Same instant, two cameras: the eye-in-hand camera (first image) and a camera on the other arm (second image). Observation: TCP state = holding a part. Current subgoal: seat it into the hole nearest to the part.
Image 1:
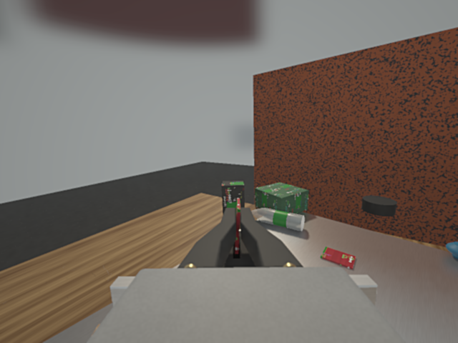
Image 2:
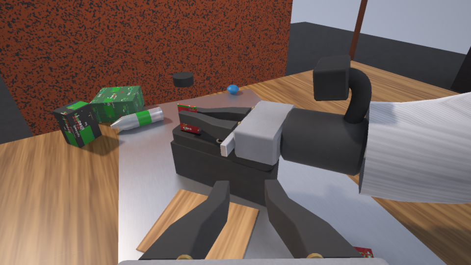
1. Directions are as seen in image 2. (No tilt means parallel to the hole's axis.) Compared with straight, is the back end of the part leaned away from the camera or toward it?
Away from the camera
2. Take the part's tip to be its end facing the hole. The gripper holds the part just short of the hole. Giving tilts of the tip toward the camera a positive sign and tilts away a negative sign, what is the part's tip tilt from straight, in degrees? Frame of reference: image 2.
+5°
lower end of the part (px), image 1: [236, 244]
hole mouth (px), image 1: [236, 246]
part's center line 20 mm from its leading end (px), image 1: [237, 218]
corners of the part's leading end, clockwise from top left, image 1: [235, 236], [237, 236], [238, 253], [235, 253]
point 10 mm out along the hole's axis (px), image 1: [236, 234]
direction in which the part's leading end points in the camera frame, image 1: [-0.04, 0.99, 0.16]
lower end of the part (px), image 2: [190, 131]
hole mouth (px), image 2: [190, 132]
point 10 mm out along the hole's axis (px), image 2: [190, 124]
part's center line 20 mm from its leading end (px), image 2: [187, 115]
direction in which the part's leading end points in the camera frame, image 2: [0.03, 0.88, 0.47]
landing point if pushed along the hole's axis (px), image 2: [190, 131]
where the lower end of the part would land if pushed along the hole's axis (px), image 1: [236, 245]
